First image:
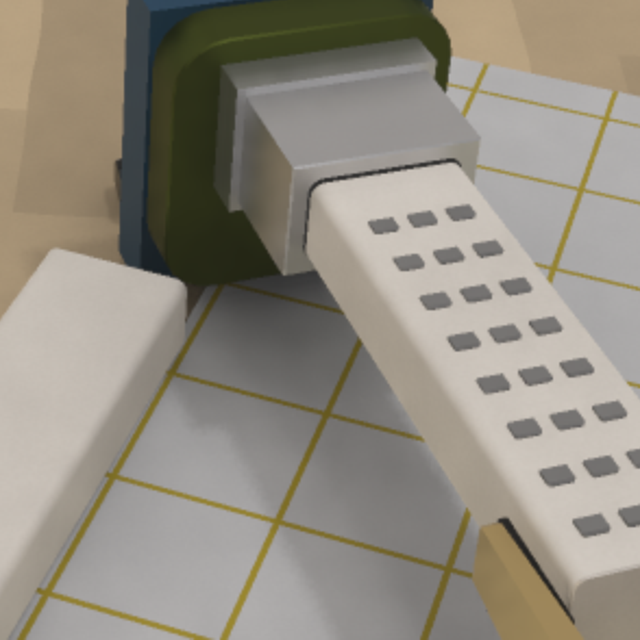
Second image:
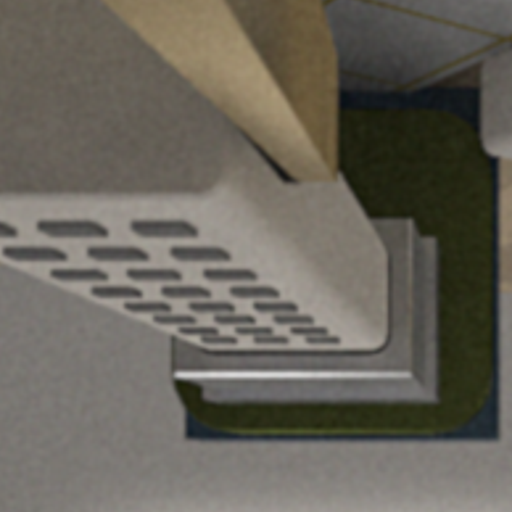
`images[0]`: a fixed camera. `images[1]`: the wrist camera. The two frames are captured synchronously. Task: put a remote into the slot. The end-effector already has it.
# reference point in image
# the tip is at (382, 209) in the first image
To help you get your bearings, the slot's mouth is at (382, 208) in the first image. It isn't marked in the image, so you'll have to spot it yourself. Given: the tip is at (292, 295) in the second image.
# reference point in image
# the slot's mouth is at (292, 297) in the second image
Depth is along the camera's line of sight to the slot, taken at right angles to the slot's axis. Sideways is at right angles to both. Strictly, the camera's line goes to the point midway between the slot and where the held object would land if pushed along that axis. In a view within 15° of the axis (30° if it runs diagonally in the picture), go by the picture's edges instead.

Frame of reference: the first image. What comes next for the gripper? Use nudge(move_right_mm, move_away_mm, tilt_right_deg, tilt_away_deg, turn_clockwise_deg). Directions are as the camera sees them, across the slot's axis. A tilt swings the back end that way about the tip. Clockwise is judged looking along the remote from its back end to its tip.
nudge(0.2, -0.2, 0, 0, 0)

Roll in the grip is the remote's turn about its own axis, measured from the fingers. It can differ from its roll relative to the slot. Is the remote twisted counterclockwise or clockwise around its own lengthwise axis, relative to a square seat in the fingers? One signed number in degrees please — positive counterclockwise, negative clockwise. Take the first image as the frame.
0

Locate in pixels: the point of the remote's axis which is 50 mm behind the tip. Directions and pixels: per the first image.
(491, 364)

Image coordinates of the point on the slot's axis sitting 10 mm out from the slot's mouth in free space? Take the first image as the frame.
(402, 236)

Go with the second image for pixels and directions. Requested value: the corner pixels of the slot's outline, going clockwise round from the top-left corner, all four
(194, 239), (390, 239), (390, 354), (194, 354)

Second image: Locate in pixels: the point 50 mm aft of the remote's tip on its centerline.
(218, 236)

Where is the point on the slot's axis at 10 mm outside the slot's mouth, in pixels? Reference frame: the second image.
(280, 287)

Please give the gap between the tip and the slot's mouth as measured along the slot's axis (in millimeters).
0 mm

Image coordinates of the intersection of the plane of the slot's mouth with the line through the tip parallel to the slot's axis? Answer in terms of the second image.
(292, 295)

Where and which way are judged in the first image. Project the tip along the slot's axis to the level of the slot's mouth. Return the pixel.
(382, 209)
